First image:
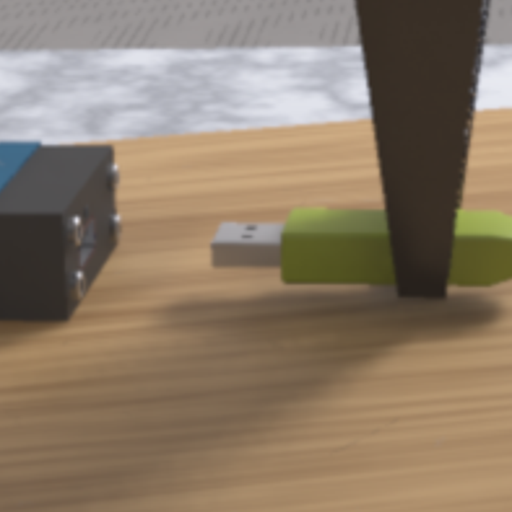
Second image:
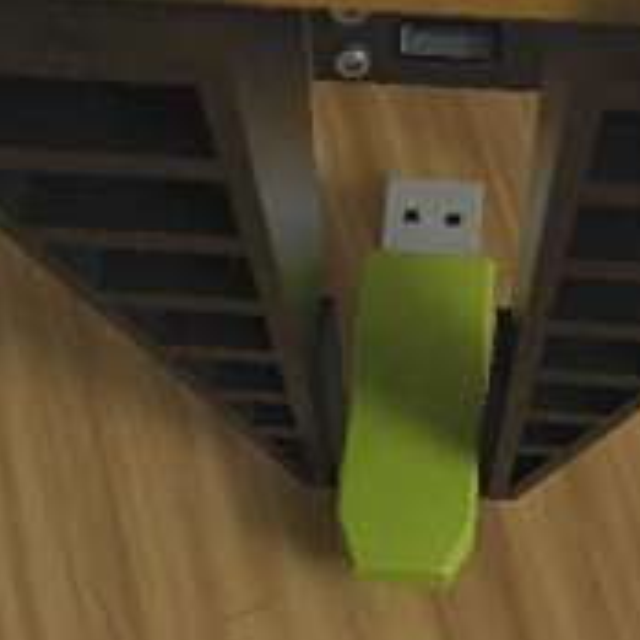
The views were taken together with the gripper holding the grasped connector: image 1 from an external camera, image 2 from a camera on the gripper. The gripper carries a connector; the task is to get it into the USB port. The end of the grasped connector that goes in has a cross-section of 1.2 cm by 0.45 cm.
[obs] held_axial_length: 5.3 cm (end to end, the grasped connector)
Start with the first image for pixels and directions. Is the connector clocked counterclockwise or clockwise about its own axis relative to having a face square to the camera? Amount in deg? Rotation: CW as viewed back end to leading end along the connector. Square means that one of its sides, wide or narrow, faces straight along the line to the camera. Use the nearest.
16 deg counterclockwise

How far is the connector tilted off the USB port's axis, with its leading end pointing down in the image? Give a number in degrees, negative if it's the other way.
0
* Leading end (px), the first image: (216, 244)
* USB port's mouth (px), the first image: (86, 242)
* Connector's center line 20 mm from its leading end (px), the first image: (333, 246)
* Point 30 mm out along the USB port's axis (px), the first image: (260, 244)
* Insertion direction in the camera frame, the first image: [-0.98, -0.04, 0.17]
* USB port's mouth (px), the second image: (448, 41)
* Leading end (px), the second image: (435, 190)
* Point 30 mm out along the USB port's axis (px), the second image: (430, 241)
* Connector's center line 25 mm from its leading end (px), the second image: (419, 366)
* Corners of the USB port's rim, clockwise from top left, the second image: (400, 23), (497, 28), (494, 58), (400, 53)
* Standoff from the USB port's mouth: 22 mm
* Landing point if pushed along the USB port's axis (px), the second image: (448, 42)
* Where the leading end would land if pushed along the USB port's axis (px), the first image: (87, 243)

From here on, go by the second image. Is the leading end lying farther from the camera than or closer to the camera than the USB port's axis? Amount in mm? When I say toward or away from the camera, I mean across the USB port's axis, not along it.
0 mm
